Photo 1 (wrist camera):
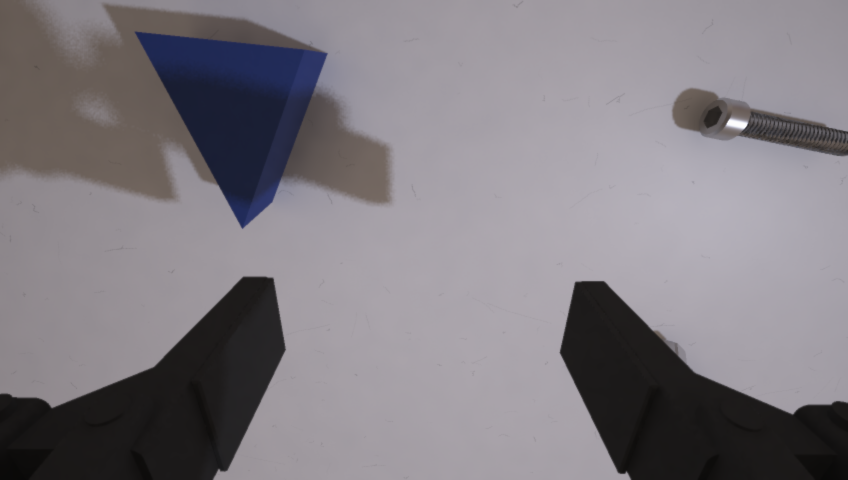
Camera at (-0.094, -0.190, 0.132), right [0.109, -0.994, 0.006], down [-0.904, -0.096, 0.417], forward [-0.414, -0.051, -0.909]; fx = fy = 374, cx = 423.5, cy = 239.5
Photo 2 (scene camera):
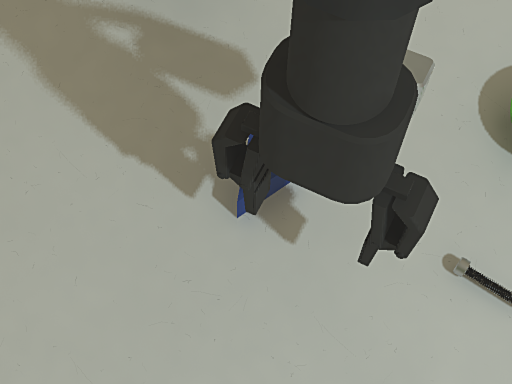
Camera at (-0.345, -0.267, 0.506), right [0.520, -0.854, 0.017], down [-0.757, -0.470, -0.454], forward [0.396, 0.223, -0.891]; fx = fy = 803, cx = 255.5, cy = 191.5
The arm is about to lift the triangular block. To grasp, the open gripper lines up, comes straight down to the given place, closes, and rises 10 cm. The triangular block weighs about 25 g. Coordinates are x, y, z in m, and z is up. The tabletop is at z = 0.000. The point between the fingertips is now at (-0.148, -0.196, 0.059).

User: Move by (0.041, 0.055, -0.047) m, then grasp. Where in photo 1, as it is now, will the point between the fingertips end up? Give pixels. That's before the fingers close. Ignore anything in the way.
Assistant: (254, 92)

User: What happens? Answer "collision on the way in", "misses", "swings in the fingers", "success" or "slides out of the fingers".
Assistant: success

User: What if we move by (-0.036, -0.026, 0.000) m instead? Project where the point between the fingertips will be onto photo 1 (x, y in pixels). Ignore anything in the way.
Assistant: (501, 429)

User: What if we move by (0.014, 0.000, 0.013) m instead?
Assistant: (432, 296)

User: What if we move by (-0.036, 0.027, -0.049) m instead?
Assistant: (346, 310)

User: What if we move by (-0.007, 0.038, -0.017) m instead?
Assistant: (285, 289)
